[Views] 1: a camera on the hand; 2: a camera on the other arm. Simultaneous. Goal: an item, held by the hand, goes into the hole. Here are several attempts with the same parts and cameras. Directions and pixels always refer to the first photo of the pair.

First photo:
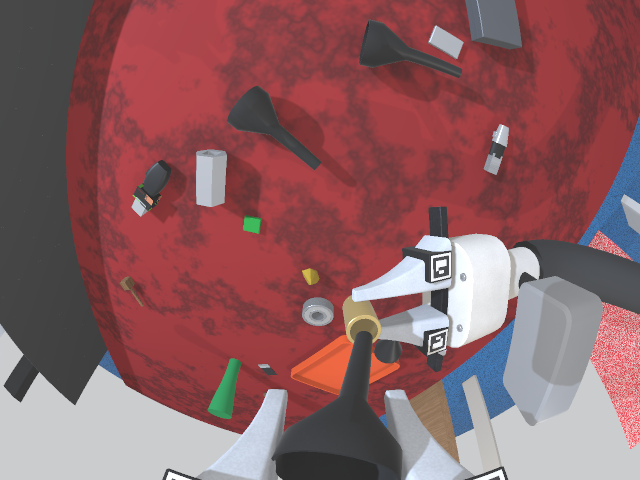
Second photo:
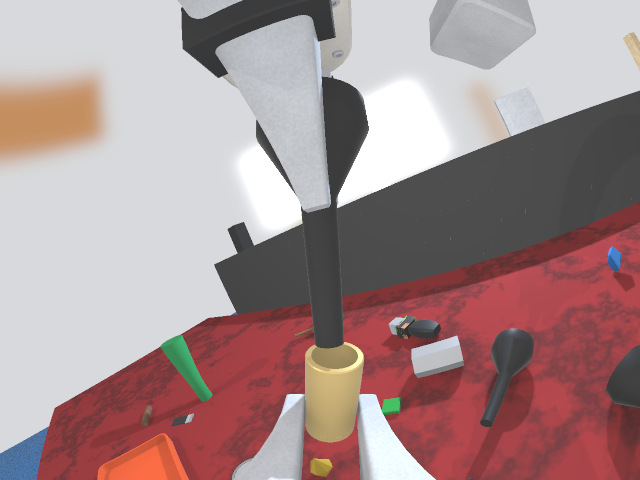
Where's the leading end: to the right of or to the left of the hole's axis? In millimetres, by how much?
0.9 mm left

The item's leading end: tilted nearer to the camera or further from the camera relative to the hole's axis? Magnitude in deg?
3° nearer

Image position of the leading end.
(364,338)

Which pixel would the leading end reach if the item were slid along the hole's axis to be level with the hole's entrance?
(363,334)

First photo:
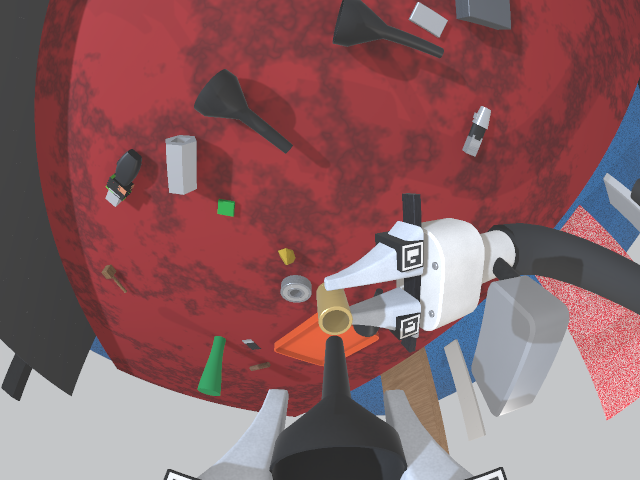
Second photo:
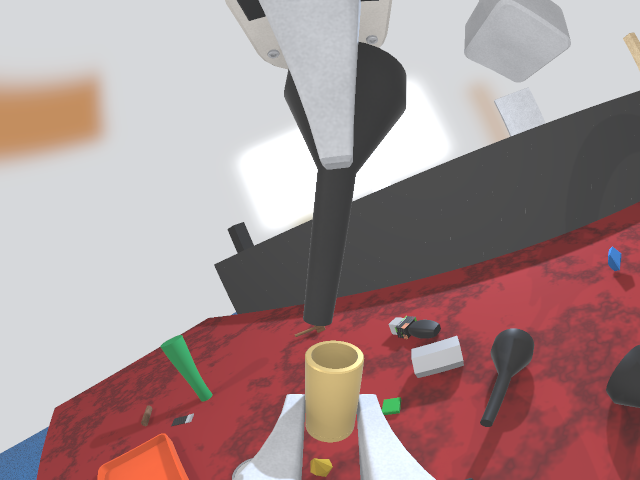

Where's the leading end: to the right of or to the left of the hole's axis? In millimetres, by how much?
2.6 mm left

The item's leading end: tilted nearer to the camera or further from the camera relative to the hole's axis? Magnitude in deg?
6° further

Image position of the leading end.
(334,342)

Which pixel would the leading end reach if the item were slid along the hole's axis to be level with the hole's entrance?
(332,330)

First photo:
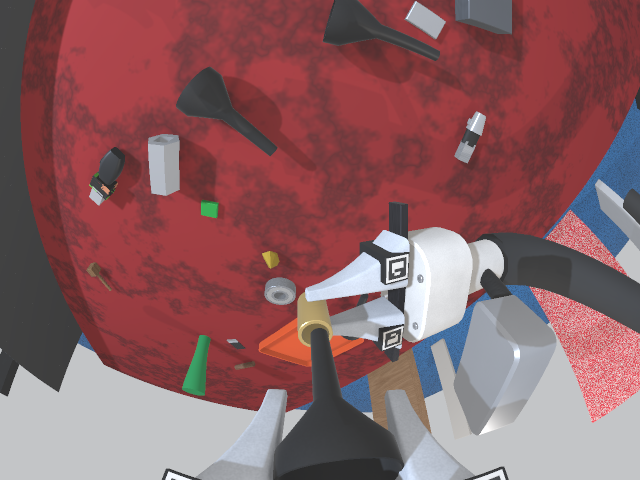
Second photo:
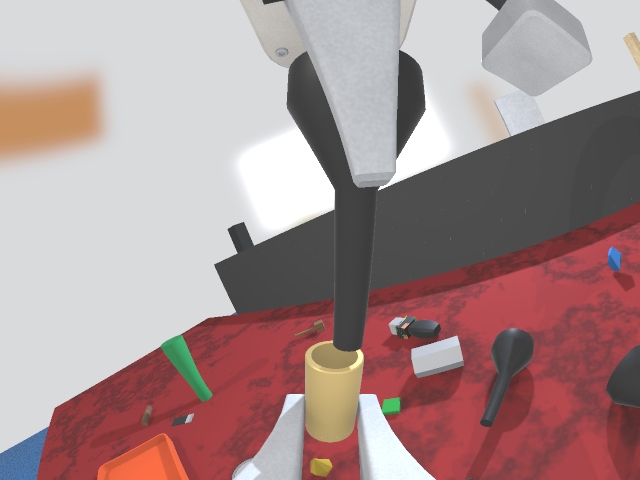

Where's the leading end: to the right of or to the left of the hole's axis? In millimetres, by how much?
1.8 mm right

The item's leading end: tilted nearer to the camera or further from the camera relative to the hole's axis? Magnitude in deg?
0°

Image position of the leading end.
(319,335)

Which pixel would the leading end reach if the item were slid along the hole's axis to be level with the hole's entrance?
(318,329)

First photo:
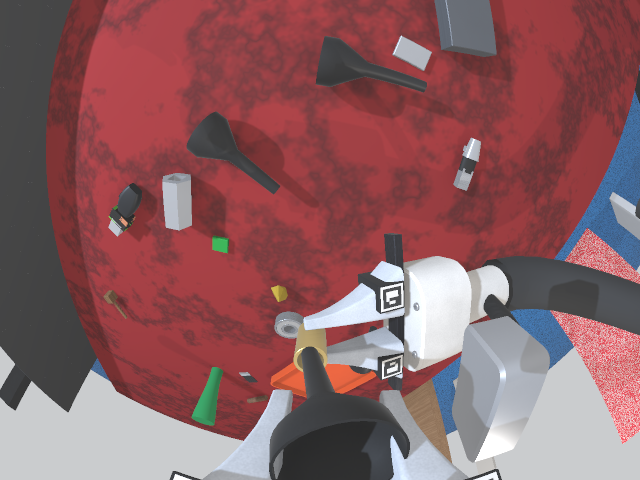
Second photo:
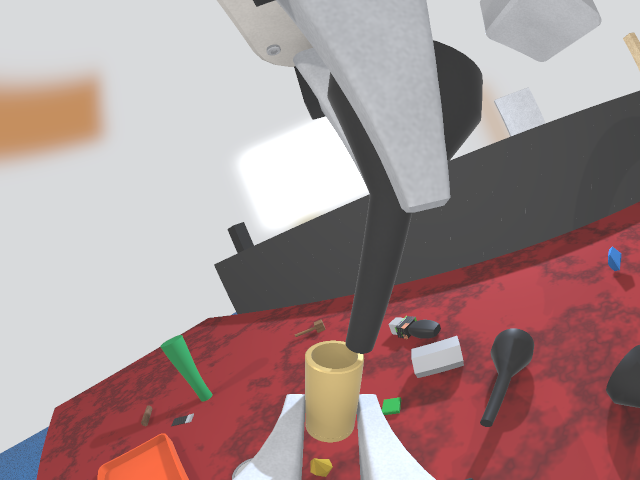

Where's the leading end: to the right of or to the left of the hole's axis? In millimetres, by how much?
0.6 mm left

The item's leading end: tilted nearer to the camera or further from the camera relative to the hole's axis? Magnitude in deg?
7° further

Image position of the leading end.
(309,353)

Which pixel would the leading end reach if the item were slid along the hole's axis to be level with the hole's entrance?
(309,349)
